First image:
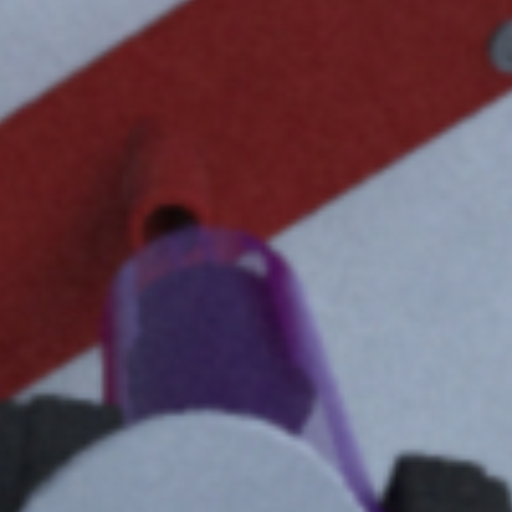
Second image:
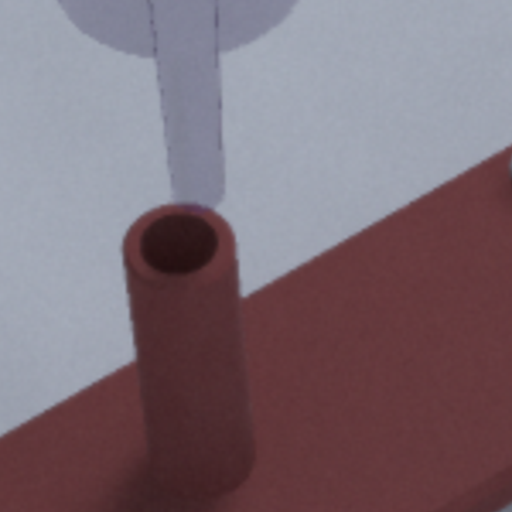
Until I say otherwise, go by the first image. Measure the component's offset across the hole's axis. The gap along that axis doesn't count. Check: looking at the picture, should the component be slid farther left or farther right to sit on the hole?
Farther left
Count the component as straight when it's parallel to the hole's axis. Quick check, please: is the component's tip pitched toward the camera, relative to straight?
No
